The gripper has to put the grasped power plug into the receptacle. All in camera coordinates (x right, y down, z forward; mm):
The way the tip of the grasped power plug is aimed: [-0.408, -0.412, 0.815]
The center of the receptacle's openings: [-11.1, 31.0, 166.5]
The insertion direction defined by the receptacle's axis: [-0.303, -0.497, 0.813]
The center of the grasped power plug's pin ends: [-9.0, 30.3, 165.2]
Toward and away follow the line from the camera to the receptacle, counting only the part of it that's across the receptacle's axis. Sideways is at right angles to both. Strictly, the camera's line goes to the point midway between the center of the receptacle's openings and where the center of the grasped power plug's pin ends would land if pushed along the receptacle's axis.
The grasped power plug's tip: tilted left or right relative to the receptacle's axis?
Left
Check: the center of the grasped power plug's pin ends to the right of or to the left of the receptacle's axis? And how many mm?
Right, 2 mm
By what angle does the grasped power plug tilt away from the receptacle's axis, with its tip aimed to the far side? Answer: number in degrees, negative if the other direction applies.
3
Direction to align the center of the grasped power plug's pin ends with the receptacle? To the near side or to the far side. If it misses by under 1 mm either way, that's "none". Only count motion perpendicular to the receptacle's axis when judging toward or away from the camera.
none
